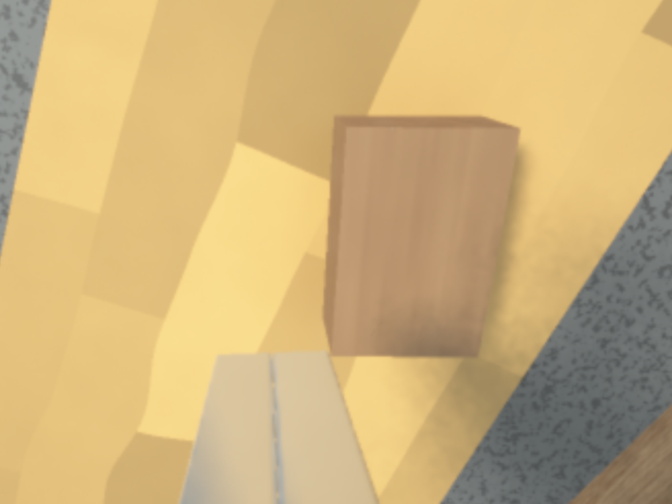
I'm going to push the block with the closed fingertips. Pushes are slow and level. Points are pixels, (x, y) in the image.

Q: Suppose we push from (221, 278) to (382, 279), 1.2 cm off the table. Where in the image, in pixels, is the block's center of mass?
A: (406, 237)

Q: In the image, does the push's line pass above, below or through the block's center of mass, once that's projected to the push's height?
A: Below it

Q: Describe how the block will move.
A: It slides, and turns counterclockwise by about 25° (seen from above).
